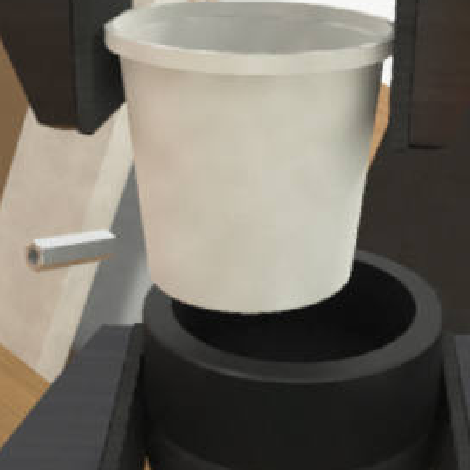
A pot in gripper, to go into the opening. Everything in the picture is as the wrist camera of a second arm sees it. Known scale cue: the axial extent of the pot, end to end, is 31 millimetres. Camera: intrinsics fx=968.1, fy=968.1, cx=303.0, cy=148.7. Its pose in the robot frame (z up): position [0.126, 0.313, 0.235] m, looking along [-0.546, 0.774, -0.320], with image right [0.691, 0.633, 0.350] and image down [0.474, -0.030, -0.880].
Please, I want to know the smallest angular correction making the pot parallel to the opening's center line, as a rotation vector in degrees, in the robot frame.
[0, 0, 0]
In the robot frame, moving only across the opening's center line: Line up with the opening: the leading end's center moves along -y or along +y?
+y
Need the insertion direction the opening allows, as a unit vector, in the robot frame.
[0.26, 0.19, -0.95]
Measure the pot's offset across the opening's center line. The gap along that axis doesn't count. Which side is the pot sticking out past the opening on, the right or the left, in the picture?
left
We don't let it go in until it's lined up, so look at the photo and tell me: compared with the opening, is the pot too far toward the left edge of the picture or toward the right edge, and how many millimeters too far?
Toward the left edge, 6 mm
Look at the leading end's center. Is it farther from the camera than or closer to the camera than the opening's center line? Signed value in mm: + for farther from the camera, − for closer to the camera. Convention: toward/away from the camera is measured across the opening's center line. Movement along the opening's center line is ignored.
-7
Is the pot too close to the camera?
Yes.
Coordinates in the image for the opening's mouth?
(293, 300)
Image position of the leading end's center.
(250, 265)
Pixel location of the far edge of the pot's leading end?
(253, 227)
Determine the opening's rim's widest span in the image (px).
245
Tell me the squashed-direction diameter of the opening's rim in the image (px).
112
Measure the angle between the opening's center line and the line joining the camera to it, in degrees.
63
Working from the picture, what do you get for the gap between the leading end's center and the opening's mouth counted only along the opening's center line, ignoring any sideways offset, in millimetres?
8
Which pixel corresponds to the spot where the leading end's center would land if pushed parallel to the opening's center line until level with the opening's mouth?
(249, 324)
